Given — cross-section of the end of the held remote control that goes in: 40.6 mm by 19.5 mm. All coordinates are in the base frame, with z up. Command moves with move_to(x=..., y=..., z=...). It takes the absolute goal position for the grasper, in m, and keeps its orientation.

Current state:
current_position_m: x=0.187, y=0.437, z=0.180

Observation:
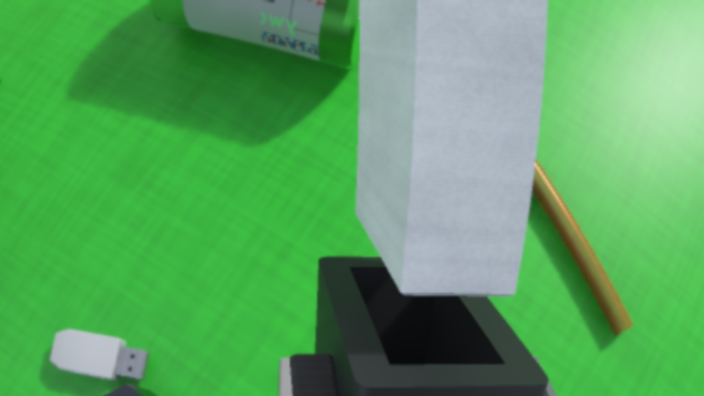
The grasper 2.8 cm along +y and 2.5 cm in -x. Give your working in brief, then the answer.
Now at x=0.187, y=0.437, z=0.180
Move by x=-0.025, y=0.028, z=0.000
x: 0.187 - 0.025 = 0.162
y: 0.437 + 0.028 = 0.465
z: 0.180 + 0.000 = 0.180
Answer: move_to(x=0.162, y=0.465, z=0.180)
